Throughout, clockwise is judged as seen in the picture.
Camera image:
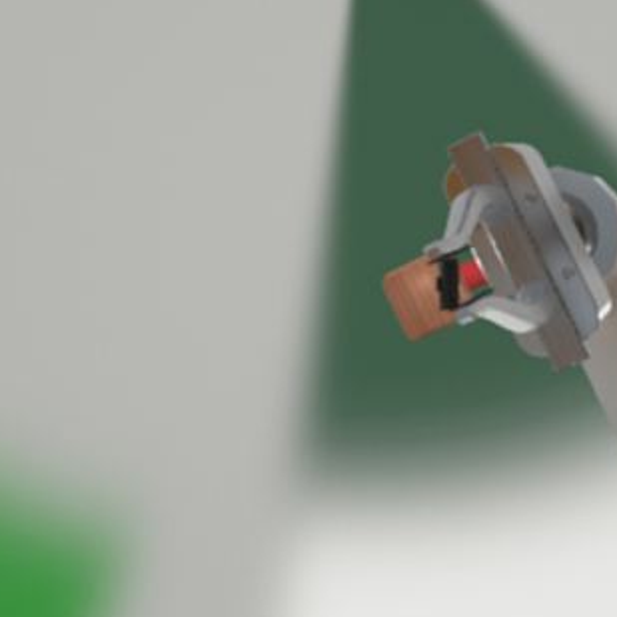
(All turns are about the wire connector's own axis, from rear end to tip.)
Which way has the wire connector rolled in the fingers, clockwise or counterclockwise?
Clockwise

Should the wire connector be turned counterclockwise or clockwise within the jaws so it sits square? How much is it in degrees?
25° counterclockwise
